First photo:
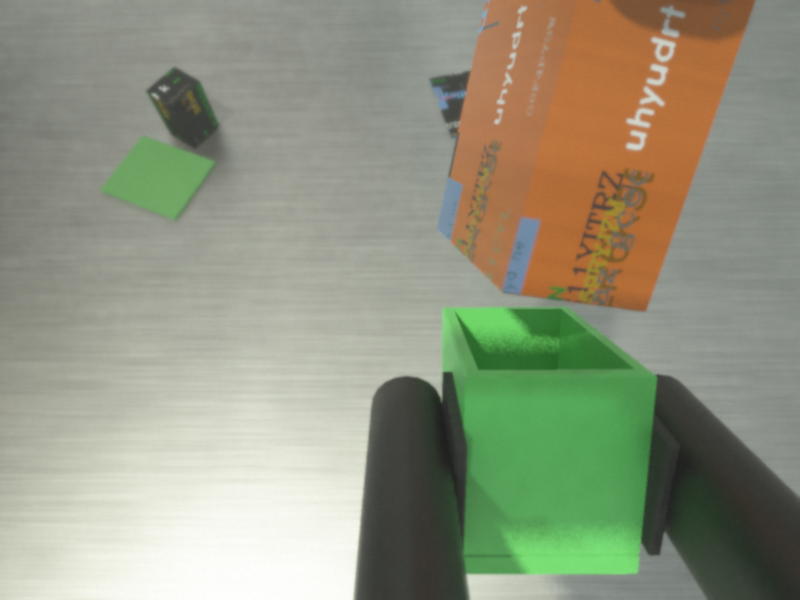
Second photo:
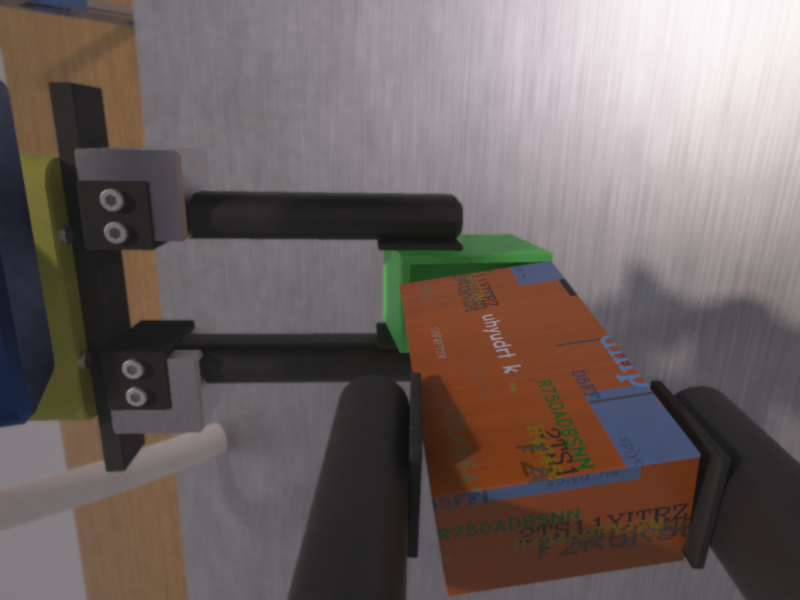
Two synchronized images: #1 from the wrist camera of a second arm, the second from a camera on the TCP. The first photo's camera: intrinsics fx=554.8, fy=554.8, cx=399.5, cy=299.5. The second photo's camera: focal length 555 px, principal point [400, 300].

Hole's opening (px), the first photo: [527, 333]
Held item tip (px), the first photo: [524, 264]
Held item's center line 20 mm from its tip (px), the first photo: [558, 137]
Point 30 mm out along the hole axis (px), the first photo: [535, 154]
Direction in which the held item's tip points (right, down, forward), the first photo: [-0.19, 0.93, 0.31]
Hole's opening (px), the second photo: [476, 303]
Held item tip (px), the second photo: [478, 311]
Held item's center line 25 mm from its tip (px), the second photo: [502, 370]
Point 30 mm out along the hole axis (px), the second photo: [519, 343]
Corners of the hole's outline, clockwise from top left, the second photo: [410, 264], [545, 261], [538, 339], [408, 345]
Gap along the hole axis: 13 mm
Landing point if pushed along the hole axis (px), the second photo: [463, 297]
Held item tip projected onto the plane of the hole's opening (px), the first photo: [521, 340]

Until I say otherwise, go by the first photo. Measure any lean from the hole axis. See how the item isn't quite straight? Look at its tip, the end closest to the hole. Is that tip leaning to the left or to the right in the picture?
Left

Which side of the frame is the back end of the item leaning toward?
Right

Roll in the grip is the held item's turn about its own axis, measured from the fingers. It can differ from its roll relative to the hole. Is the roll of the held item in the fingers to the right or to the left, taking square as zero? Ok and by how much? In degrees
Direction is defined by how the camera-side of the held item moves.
9° right

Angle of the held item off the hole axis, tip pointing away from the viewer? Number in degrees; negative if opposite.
3

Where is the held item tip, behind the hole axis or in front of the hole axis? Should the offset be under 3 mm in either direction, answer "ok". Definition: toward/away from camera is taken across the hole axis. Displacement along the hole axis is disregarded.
In front

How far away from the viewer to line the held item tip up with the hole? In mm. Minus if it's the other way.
4

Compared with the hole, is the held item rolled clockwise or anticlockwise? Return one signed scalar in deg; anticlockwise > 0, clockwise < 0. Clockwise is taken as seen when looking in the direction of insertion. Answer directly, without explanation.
10
